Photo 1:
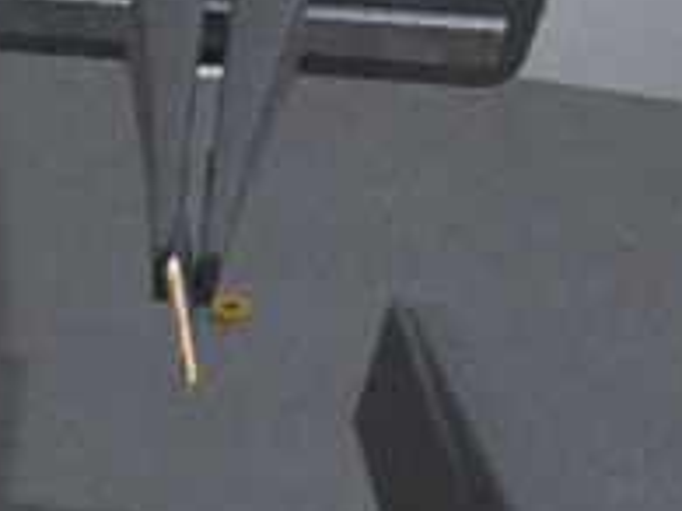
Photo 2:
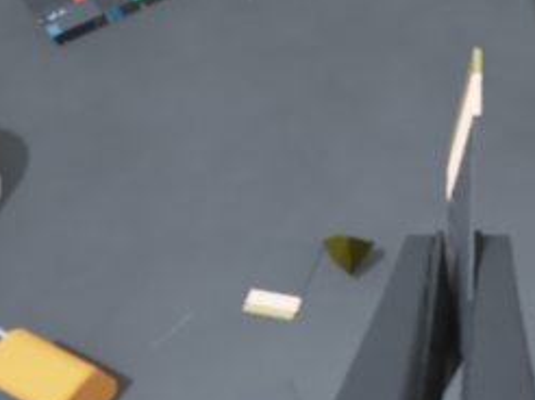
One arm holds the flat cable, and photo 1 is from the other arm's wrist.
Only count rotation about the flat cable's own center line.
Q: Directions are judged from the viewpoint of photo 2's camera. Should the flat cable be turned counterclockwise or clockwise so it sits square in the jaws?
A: Counterclockwise
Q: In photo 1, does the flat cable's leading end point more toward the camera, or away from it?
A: Toward
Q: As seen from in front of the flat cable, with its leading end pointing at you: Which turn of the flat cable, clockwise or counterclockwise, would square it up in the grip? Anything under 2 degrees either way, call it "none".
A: Clockwise
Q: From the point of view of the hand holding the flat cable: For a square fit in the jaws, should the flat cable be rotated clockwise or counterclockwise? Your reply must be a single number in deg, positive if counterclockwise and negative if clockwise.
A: 14
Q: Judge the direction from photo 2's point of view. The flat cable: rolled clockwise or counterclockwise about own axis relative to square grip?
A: Clockwise
